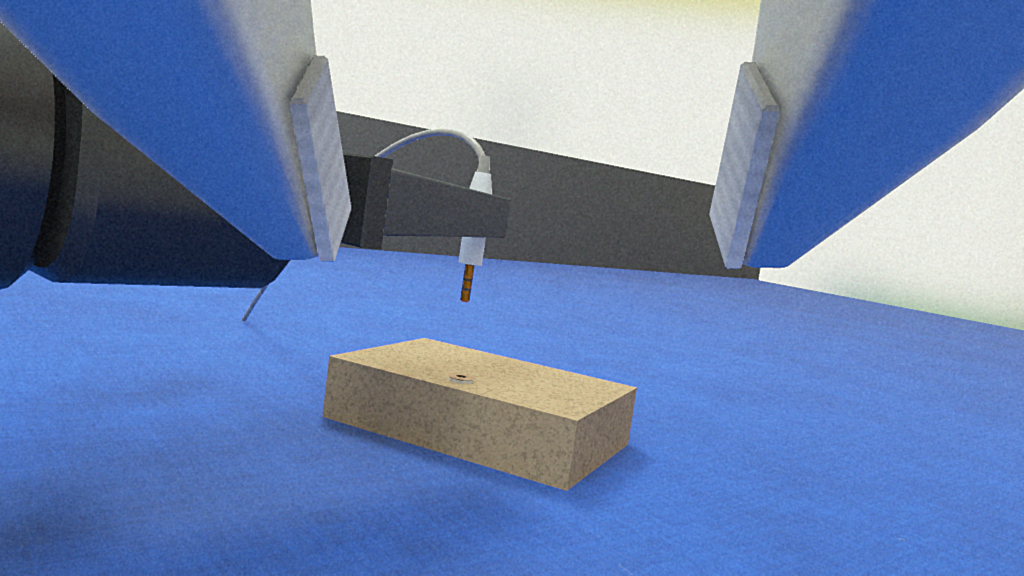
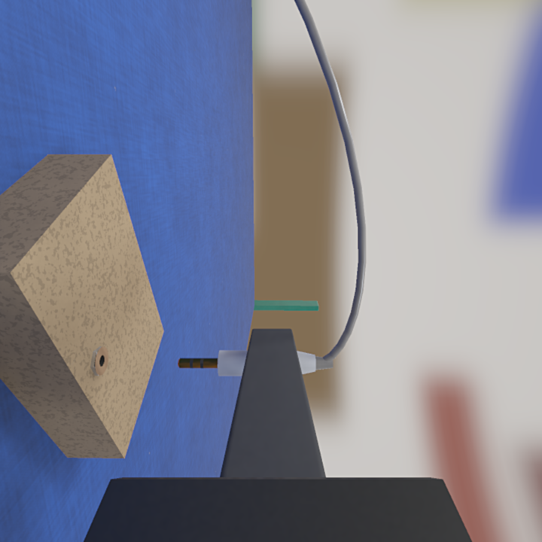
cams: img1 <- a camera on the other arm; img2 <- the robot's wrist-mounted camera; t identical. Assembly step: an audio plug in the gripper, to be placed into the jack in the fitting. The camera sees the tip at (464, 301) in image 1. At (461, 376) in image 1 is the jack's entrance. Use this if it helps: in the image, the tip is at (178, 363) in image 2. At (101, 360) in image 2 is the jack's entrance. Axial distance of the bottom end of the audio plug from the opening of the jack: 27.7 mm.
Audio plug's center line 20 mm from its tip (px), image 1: (472, 247)
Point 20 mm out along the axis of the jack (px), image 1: (468, 323)
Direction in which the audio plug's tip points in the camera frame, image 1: [-0.15, 0.98, 0.10]
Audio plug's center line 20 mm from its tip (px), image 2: (237, 363)
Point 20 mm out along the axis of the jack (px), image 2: (158, 361)
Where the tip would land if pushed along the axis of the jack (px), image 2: (98, 362)
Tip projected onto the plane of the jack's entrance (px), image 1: (454, 376)
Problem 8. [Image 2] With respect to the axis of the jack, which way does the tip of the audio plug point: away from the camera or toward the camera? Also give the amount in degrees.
1 deg toward
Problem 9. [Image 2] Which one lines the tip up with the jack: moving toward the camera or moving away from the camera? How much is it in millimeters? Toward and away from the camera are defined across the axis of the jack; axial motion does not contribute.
2.5 mm away
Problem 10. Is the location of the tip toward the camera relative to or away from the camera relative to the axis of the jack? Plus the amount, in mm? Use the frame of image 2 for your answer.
2.5 mm toward
